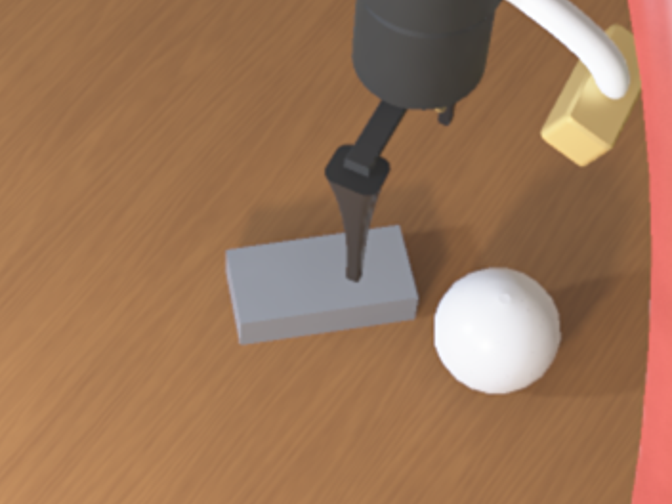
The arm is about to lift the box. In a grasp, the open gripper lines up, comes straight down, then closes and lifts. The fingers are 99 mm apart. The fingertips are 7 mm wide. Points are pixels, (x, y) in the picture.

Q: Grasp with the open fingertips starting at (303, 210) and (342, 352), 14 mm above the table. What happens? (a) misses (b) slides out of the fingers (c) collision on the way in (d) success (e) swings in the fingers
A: d
